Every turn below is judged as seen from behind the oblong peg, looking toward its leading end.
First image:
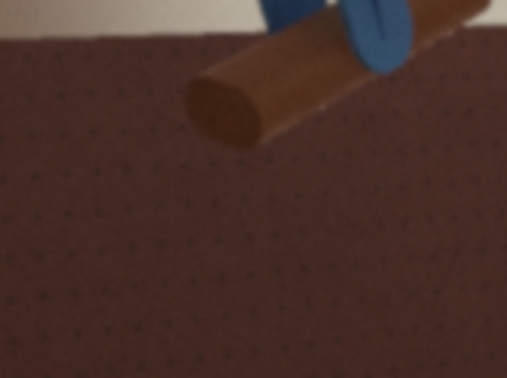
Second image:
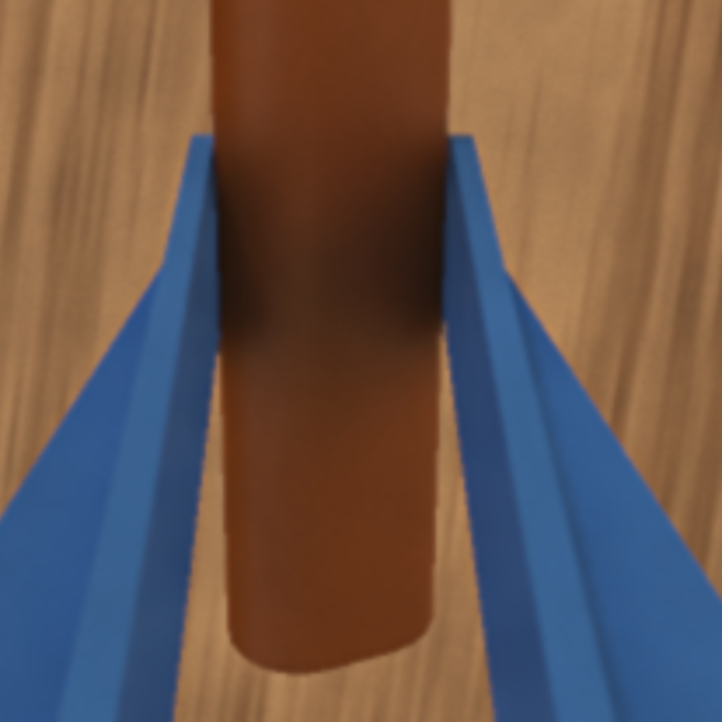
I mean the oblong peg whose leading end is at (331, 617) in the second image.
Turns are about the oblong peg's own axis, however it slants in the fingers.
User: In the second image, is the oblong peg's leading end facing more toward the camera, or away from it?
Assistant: away
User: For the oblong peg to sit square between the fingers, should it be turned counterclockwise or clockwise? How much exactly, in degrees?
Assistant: clockwise, 22°
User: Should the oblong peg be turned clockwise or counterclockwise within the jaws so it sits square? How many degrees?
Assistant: clockwise, 22°
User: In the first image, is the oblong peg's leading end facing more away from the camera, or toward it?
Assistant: toward
